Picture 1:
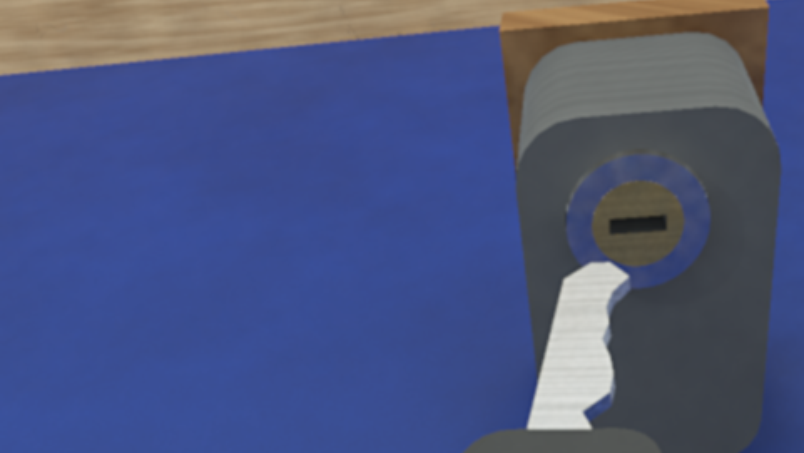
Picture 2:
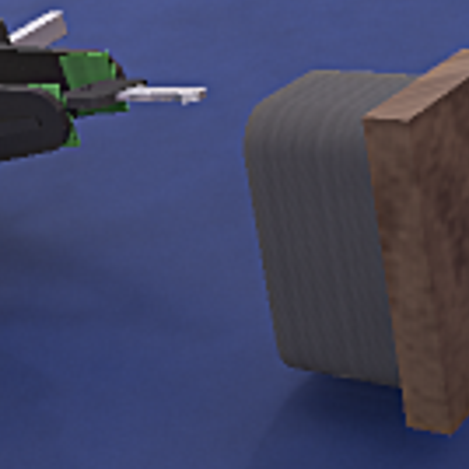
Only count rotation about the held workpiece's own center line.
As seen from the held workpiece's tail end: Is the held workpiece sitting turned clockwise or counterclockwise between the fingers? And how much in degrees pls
9.6 deg counterclockwise
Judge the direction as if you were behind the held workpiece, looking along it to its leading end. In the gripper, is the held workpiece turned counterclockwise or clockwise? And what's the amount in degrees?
9.6 deg counterclockwise
